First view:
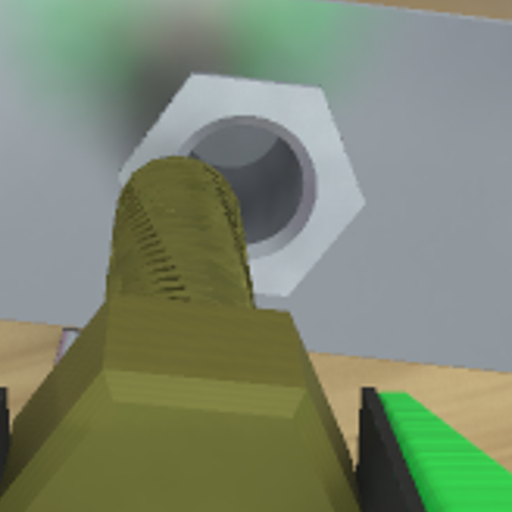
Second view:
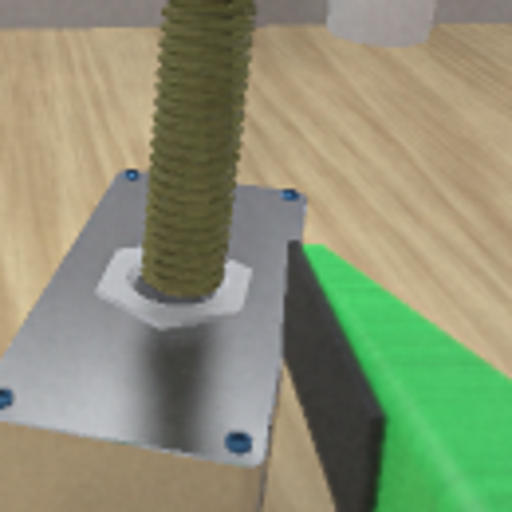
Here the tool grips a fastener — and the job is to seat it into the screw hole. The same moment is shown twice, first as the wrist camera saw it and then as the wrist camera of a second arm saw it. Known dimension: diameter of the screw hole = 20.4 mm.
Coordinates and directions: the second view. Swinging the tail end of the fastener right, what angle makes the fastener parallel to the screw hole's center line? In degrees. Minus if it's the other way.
-1
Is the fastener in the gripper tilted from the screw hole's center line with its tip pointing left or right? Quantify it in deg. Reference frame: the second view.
Left, 1°
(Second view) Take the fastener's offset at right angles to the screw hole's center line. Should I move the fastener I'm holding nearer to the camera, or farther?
I should move it farther.
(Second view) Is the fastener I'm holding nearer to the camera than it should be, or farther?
It's nearer than it should be.
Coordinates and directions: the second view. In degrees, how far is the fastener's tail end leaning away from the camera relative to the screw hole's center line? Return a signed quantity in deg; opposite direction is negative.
1
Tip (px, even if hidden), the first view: [177, 214]
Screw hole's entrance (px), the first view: [242, 190]
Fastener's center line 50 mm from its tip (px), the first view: [180, 354]
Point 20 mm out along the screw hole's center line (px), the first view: [248, 230]
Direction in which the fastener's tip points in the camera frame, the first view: [-0.01, -0.46, 0.89]
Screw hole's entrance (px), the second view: [176, 278]
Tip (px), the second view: [182, 277]
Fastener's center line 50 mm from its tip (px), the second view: [202, 70]
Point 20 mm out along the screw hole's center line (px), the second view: [181, 206]
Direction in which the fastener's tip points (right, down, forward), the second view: [-0.05, 0.88, 0.46]
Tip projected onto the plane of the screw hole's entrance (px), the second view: [180, 301]
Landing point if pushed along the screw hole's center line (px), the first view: [177, 201]
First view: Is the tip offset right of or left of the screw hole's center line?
Left
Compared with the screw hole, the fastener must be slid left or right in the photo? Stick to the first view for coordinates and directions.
Right
